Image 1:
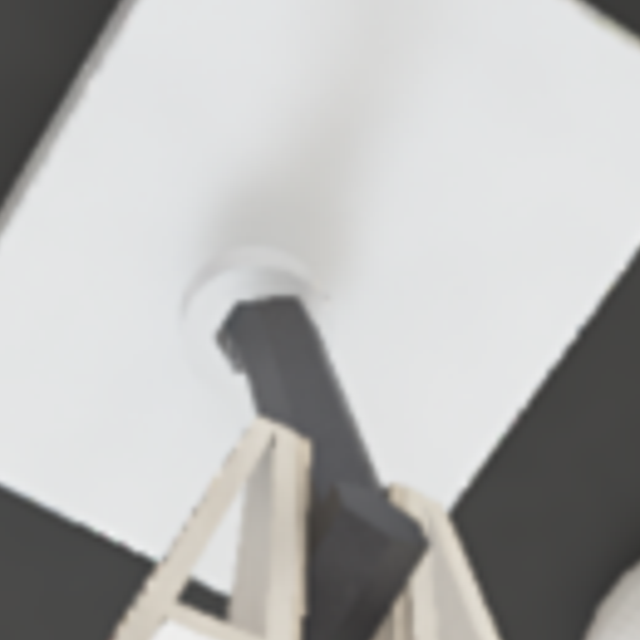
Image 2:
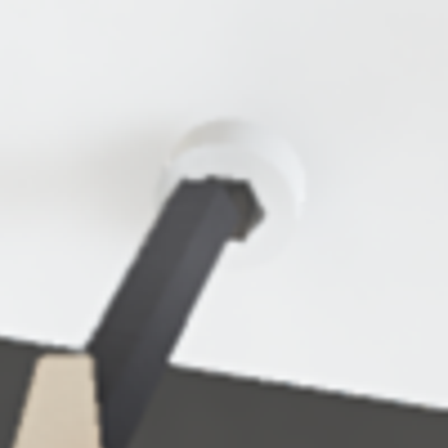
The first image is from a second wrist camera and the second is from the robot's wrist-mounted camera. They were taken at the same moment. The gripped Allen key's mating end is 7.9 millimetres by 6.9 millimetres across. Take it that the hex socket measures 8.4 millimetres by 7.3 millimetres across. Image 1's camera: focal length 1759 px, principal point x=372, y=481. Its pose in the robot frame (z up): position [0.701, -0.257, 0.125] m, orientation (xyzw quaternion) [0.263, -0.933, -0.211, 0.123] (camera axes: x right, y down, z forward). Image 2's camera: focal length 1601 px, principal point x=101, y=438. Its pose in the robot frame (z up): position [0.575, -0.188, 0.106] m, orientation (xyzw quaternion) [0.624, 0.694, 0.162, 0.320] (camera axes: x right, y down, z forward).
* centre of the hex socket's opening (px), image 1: x=257, y=337
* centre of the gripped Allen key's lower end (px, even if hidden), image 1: x=276, y=330
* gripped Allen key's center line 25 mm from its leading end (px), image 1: x=310, y=431
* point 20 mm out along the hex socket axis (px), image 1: x=272, y=429
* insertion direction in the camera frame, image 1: [-0.12, -0.46, 0.88]
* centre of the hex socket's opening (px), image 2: x=225, y=209
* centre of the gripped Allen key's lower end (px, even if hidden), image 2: x=202, y=208
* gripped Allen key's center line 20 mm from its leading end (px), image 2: x=142, y=322
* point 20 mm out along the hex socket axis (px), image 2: x=183, y=325
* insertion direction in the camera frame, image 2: [0.24, -0.62, 0.74]
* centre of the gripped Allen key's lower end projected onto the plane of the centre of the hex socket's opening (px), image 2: x=205, y=200
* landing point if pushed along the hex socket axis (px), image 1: x=275, y=323
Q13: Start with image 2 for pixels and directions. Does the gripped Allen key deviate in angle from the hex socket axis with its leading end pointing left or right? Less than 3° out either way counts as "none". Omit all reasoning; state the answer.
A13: right
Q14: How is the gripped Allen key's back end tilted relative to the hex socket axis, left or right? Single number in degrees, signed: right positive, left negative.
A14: -4
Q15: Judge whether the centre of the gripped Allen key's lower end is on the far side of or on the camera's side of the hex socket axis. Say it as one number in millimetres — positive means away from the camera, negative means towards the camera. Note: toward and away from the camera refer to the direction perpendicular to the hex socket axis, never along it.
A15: -0.2
